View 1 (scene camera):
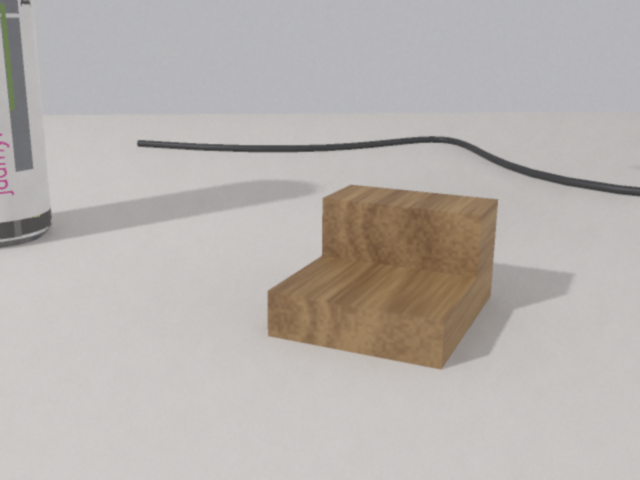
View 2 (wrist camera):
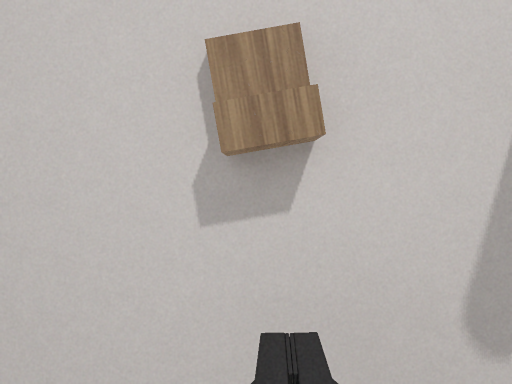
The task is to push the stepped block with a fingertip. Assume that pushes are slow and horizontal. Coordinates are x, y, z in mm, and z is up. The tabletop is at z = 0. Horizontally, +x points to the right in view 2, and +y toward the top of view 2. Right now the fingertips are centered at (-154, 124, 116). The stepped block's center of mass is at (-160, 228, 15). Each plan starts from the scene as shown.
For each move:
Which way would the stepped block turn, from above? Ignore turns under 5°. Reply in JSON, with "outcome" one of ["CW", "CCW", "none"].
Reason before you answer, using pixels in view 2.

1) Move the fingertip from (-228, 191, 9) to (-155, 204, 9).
Center of mass: (264, 101)
Path: (159, 161) to (272, 141)
Looking along the push, its line passes 25 mm right of the center of mass.
Pushing on the right turns it counterclockwise.
Answer: {"outcome": "CCW"}

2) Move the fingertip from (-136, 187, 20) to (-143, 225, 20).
Center of mass: (264, 101)
Path: (303, 168) to (293, 105)
Looking along the push, its line passes 17 mm right of the center of mass.
Pushing on the right turns it counterclockwise.
Answer: {"outcome": "CCW"}

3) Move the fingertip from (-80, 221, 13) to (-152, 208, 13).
Center of mass: (264, 101)
Path: (391, 114) to (277, 134)
Looking along the push, its line passes 21 mm left of the center of mass.
Pushing on the left turns it clockwise.
Answer: {"outcome": "CW"}

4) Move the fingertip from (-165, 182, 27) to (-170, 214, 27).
Center of mass: (264, 101)
Path: (256, 177) to (248, 121)
Looking along the push, its line passes 11 mm left of the center of mass.
Pushing on the left turns it clockwise.
Answer: {"outcome": "CW"}

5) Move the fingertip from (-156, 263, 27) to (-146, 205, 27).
Center of mass: (264, 101)
Path: (272, 37) to (288, 137)
Looking along the push, its line passes 10 mm left of the center of mass.
Pushing on the left turns it clockwise.
Answer: {"outcome": "CW"}
